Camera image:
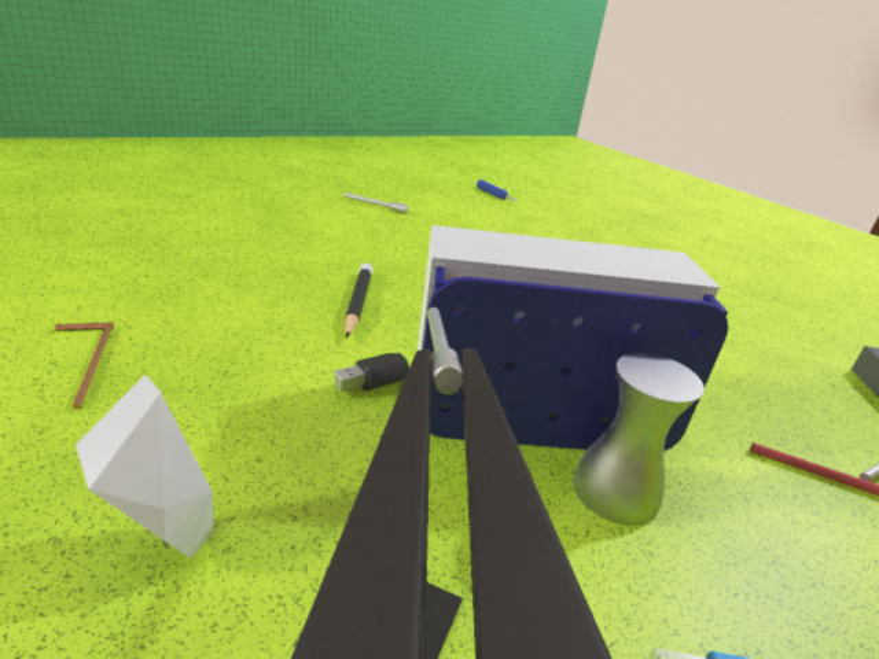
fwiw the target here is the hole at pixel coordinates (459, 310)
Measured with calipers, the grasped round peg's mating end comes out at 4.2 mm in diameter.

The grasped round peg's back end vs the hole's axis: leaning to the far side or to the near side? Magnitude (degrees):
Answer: 12° to the near side
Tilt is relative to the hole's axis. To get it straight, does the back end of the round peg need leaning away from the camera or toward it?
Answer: Away from the camera
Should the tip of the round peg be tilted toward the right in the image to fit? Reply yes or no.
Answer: yes
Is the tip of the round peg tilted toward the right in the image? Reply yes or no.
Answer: no
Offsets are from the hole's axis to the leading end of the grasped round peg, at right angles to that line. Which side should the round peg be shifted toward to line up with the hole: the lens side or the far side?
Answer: the far side
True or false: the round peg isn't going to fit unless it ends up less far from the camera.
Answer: False
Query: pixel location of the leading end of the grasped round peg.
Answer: [433, 312]
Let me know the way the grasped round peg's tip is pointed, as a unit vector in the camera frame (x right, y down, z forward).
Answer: [-0.08, -0.31, 0.95]
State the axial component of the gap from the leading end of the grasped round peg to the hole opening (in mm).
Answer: 7
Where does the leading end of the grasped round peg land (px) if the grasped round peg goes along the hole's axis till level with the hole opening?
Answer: [433, 303]
